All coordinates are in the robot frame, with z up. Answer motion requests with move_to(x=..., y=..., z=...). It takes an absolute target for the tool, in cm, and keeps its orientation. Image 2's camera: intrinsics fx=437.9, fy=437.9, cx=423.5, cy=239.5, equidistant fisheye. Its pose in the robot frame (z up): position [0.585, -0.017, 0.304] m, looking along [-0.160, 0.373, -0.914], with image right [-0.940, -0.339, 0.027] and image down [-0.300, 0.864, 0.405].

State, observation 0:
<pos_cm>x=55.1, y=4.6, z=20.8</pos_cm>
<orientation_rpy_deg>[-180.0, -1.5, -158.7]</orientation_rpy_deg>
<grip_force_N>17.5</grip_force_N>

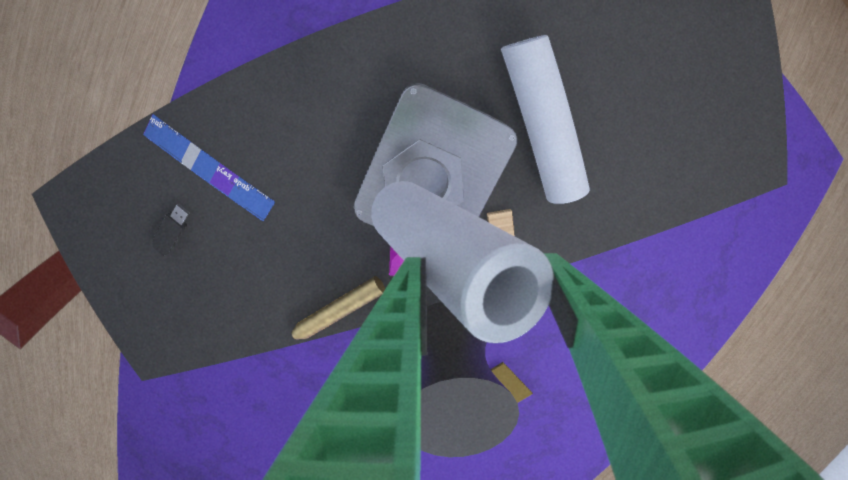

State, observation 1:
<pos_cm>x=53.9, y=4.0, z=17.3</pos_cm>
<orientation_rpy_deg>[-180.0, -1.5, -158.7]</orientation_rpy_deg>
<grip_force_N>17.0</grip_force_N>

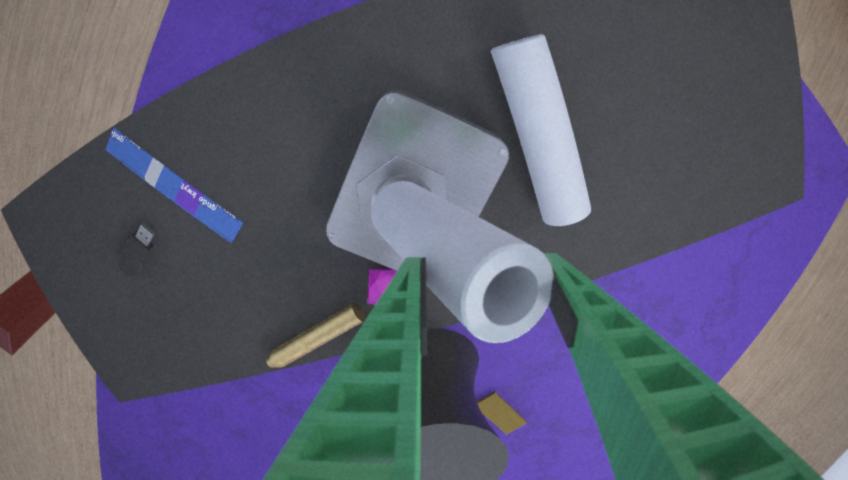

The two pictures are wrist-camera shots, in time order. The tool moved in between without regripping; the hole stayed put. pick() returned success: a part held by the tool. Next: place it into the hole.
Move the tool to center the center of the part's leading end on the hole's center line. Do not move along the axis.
move_to(x=53.7, y=4.5, z=17.3)
